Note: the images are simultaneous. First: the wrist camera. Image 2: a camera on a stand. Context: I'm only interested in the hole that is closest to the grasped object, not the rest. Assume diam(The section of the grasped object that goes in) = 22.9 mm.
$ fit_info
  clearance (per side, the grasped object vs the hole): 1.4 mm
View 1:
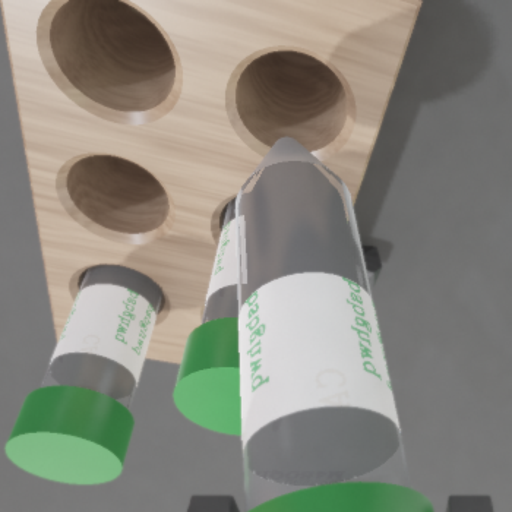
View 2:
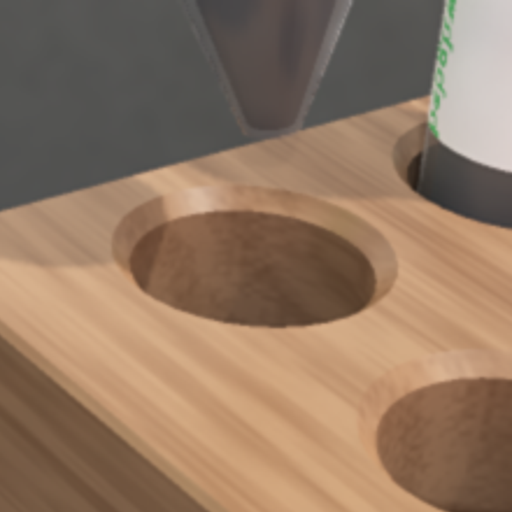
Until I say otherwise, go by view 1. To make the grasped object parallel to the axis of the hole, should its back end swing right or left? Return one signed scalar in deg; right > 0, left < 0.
-9
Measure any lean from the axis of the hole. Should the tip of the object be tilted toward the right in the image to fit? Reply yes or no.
yes
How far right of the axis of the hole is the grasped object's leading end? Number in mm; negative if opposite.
0
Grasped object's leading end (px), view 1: (287, 148)
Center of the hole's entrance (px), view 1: (291, 110)
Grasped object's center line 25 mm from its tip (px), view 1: (296, 225)
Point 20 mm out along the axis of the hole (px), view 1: (282, 163)
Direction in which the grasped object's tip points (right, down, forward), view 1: [-0.16, -0.78, 0.60]
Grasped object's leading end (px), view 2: (271, 129)
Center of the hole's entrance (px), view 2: (255, 252)
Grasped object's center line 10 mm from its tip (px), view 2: (267, 29)
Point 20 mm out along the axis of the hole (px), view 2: (273, 69)
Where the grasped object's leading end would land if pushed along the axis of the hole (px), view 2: (259, 248)
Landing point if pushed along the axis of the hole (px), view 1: (292, 114)
